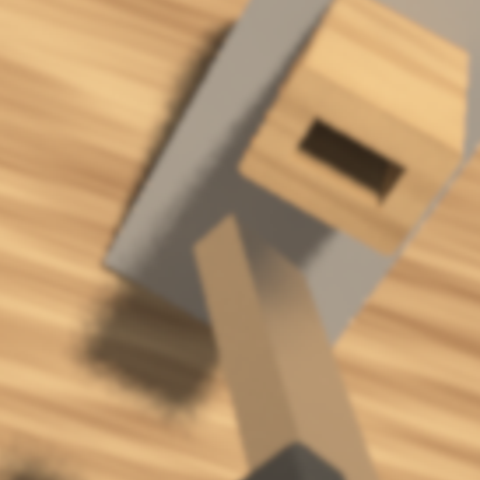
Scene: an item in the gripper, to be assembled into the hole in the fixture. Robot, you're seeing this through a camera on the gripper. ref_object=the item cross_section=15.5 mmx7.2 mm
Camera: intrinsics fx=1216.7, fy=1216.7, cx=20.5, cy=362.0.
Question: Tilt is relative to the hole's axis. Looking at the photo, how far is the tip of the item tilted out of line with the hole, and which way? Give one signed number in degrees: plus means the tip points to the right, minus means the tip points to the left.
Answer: -21°
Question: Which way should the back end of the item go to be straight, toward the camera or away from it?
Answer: Toward the camera, by 5°.
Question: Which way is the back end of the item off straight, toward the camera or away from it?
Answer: Away from the camera, by 5°.
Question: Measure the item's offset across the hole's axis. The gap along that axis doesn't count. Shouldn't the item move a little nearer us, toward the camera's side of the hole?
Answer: Yes
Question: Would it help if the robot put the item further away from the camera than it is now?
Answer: No
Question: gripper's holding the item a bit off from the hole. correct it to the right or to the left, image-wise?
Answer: to the right
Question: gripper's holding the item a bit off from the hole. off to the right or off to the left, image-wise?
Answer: to the left
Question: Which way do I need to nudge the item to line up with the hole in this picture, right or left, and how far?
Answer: Right, 9 mm
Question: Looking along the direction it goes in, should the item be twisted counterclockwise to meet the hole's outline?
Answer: Yes.
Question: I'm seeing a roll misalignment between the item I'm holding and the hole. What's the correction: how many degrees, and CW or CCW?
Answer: 19° CCW
